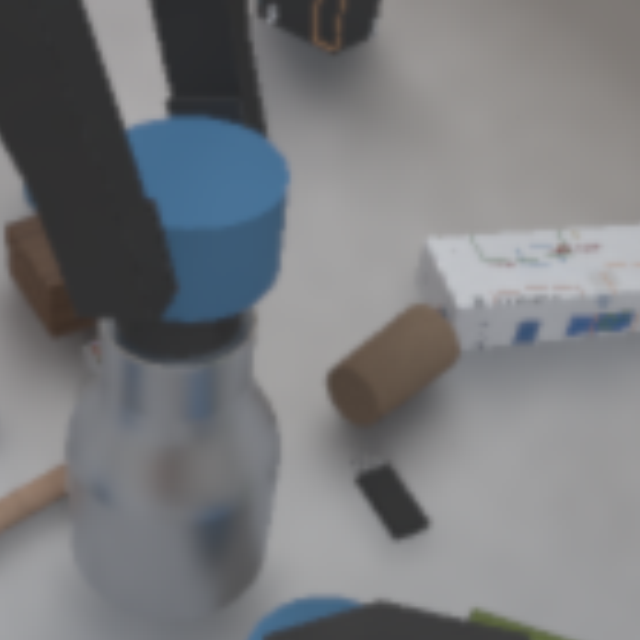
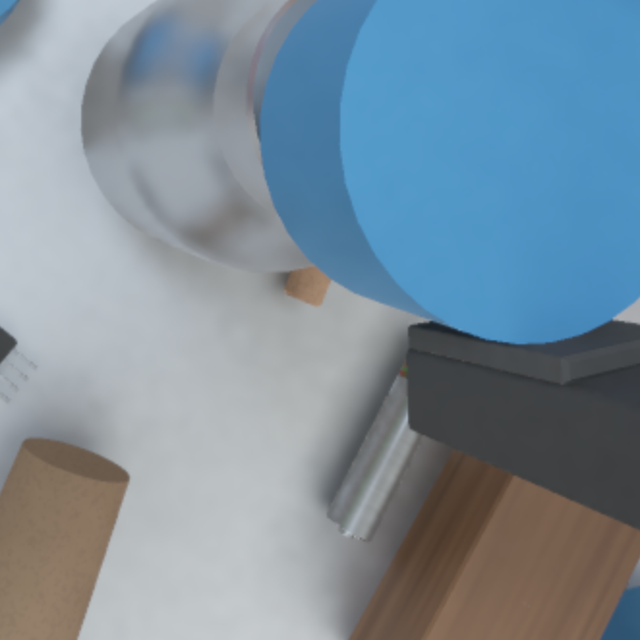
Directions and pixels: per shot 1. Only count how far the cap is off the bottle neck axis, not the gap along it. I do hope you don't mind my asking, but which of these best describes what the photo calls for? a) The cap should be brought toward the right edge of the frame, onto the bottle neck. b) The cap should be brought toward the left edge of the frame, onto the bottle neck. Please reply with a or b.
b
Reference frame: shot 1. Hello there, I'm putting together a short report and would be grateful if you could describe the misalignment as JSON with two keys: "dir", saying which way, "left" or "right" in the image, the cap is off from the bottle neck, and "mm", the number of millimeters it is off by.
{"dir": "right", "mm": 1.5}
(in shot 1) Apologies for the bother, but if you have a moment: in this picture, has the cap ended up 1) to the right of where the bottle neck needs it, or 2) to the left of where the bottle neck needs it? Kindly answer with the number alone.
1
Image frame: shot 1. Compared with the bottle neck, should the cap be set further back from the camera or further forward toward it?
Further forward
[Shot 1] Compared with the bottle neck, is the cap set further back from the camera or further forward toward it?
Further back
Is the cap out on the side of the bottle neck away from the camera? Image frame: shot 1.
Yes
